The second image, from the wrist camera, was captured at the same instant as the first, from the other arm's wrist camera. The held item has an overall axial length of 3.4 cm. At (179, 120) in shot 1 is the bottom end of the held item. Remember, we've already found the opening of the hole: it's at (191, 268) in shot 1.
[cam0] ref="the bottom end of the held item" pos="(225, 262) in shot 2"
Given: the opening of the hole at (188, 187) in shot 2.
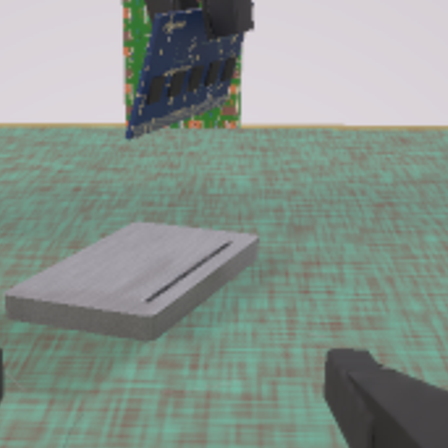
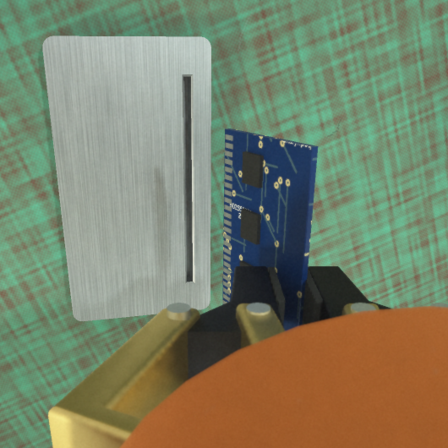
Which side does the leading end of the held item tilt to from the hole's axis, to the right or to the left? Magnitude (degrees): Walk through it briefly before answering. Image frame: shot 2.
Leading end at (225, 262)
30 mm back along its center line: (291, 299)
If it were straight, that would be at (258, 306)
The difference has a component of 35.3 px to the right
At about 4.04 px/mm, that's 35.3 / 4.04 = 8.7 mm
Its tail end leans asin(8.7 / 30) = 17° that way, so its leading end points to the left
Answer: left, 17°
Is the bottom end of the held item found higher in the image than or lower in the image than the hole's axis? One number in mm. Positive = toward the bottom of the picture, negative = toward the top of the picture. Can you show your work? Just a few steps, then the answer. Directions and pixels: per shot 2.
Leading end at (225, 262), hole at (188, 187)
Gap along the axis ≈ 50.2 mm
Pushed straight in, it lands at (189, 214)
Its miss has a component of 27.1 px toward the bottom of the picture
Scale that way ≈ 2.75 px/mm
Offset = 27.1 / 2.75 = 9.9 mm
Answer: 9.9
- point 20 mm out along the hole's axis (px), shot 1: (191, 209)
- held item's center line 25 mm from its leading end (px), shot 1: (201, 38)
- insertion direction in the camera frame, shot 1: [0.00, 0.91, 0.42]
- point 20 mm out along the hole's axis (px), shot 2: (201, 201)
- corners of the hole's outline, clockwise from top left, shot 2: (183, 78), (191, 78), (193, 280), (187, 280)
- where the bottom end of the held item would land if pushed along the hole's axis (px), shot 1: (179, 276)
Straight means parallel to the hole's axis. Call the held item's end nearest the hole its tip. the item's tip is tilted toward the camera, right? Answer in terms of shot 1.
no
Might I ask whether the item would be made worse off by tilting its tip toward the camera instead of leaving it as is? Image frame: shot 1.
No
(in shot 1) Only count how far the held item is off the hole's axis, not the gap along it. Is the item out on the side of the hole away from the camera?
No
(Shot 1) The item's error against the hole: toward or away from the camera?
Toward
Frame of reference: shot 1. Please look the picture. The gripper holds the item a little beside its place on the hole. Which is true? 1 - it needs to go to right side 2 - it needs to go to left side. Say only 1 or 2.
1
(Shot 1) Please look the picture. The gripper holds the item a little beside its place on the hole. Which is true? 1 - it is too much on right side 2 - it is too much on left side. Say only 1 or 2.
2
